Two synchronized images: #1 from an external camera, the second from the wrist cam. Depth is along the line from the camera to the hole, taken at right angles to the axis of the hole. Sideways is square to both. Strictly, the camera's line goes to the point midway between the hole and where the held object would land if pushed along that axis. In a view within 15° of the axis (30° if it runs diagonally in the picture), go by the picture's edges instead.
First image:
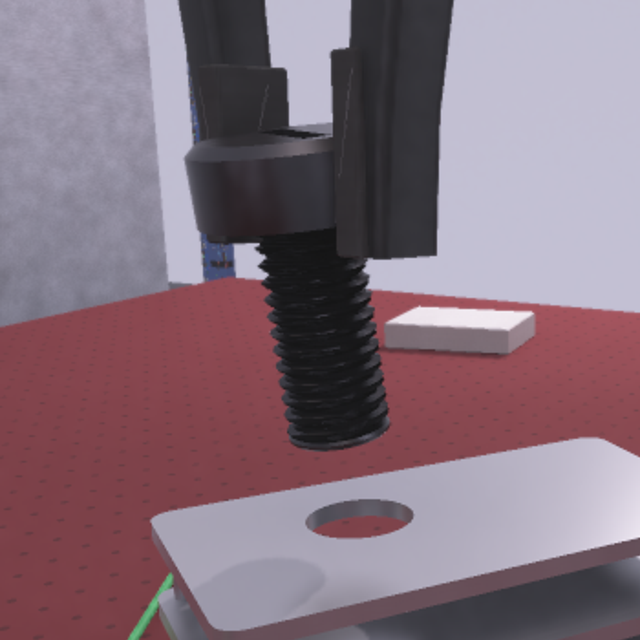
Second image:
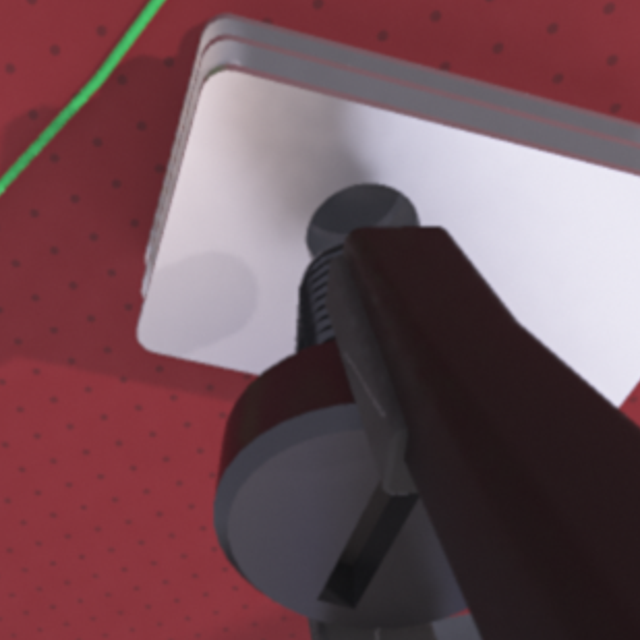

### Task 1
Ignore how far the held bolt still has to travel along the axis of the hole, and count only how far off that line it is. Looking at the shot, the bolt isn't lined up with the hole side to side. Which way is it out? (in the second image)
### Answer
Left

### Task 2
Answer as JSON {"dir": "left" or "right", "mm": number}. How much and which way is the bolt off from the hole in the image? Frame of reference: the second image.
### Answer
{"dir": "left", "mm": 3}

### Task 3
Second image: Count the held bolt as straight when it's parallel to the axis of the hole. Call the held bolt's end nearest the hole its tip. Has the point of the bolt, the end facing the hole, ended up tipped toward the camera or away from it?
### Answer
Away from it

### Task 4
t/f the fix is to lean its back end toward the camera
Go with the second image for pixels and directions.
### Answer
false

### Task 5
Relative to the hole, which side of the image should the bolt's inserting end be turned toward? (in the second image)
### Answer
Left

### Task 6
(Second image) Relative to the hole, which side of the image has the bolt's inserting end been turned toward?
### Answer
Right
